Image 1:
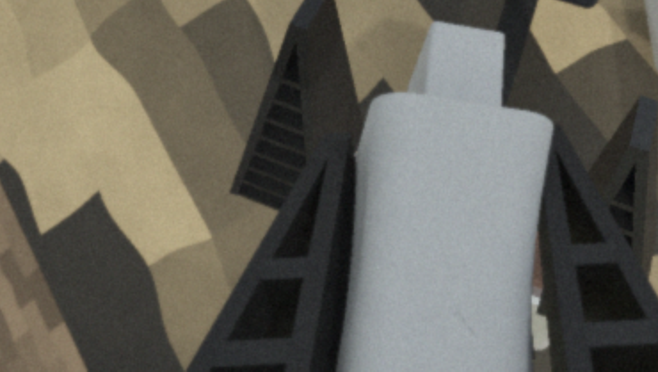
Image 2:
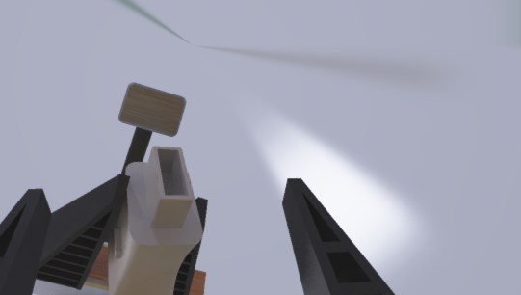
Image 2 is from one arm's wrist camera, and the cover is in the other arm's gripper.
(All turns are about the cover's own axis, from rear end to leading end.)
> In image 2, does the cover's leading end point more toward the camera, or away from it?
toward
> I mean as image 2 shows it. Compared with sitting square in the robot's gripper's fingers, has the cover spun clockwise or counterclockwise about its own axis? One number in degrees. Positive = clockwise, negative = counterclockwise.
-14
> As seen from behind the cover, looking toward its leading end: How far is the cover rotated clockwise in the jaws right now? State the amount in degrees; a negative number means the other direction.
14
